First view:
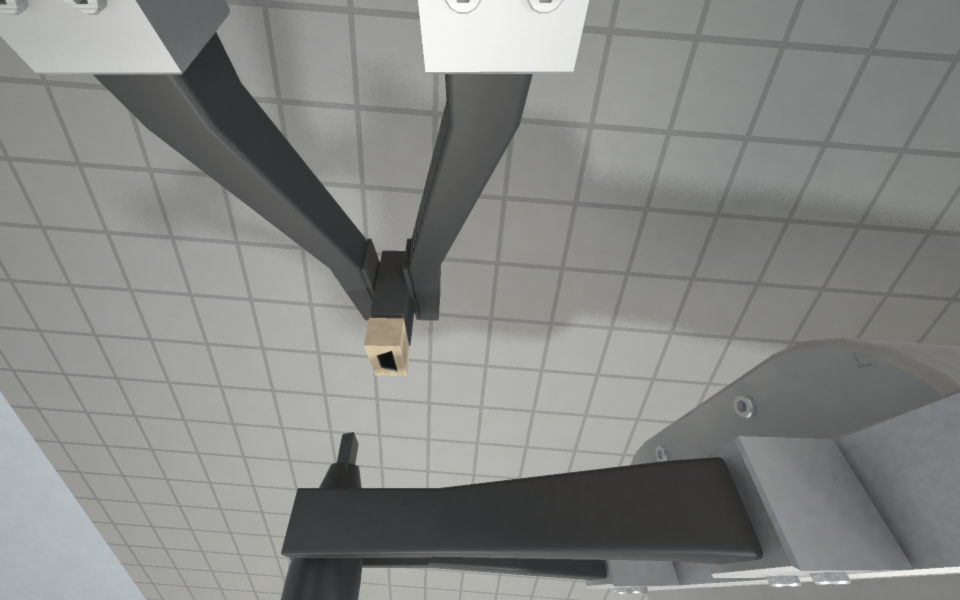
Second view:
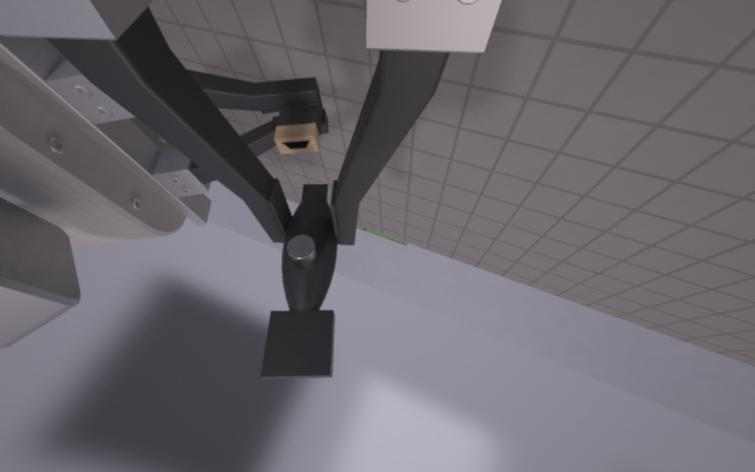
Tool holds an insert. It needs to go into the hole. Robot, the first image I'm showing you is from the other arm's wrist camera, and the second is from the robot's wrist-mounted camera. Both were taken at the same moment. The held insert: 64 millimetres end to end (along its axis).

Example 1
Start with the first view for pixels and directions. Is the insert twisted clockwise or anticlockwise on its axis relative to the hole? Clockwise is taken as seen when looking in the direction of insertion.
clockwise

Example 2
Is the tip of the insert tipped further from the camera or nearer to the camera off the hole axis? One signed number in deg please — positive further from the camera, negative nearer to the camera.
0

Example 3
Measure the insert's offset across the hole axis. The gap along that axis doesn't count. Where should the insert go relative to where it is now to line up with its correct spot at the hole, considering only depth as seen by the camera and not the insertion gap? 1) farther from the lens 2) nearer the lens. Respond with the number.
2

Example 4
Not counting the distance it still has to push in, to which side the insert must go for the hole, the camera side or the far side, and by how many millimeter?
To the camera side, 8 mm.
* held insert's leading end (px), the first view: x=350, y=437
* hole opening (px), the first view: x=387, y=361
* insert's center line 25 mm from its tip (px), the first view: x=323, y=583
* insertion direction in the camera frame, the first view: [0.00, -0.80, 0.59]
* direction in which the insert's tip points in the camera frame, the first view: [-0.01, -0.80, 0.60]
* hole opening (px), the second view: x=297, y=145
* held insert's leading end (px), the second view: x=316, y=186
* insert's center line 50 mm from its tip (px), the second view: x=303, y=323
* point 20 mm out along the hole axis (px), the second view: x=291, y=186
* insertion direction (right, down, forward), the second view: [-0.03, -0.86, 0.51]
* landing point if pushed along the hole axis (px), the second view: x=318, y=157
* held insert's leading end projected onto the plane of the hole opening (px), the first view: x=362, y=374

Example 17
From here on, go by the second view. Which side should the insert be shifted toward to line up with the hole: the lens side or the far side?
the lens side

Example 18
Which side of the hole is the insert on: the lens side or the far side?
the far side

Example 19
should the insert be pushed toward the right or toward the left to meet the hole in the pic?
toward the left
